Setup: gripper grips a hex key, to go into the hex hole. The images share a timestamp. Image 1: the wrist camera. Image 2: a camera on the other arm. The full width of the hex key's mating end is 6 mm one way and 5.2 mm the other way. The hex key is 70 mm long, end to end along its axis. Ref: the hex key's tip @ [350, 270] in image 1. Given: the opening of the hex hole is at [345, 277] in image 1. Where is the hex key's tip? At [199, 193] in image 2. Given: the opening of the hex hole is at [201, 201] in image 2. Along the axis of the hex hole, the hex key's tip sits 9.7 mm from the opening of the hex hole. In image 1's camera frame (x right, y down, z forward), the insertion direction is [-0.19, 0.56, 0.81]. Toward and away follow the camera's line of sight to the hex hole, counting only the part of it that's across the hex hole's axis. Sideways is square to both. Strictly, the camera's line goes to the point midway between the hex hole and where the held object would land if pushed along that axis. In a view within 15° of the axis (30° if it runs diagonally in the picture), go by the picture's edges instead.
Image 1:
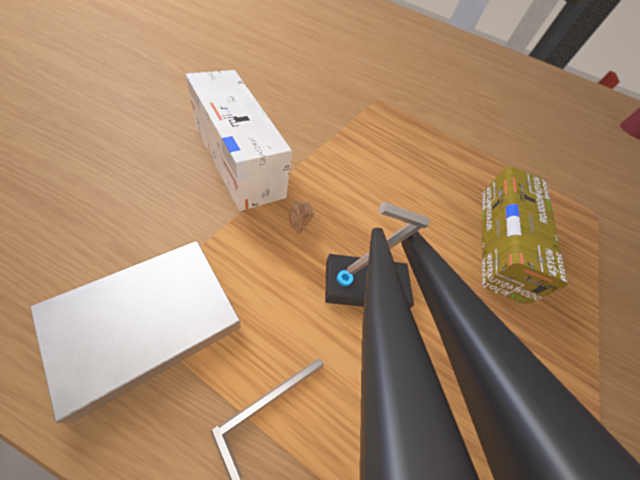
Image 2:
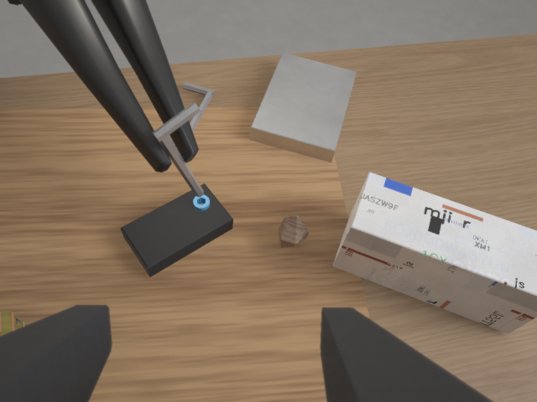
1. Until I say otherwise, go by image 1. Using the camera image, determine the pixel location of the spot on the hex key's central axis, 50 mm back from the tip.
[398, 237]
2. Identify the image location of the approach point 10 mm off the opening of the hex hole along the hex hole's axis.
[349, 270]
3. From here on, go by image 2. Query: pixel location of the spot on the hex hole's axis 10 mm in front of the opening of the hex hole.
[200, 192]
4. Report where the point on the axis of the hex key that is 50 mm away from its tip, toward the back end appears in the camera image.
[172, 151]
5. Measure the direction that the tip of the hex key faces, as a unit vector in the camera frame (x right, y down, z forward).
[0.17, 0.44, 0.88]
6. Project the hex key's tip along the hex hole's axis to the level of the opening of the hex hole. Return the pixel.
[200, 201]
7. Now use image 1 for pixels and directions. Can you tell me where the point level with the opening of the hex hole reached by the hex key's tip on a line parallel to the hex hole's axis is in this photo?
[346, 277]
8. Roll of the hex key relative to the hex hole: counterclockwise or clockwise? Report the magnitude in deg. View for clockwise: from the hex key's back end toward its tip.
Can't tell exactly from this view: somewhere between 8° clockwise and 23° counterclockwise. A closer look or another angle would help.
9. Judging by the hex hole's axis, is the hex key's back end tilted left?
No
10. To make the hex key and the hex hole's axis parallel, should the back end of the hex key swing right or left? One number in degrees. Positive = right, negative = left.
-15
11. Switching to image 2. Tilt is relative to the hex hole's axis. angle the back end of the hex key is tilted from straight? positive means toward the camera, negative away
+5°
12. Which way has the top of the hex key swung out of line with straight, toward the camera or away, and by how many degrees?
Toward the camera, 5°
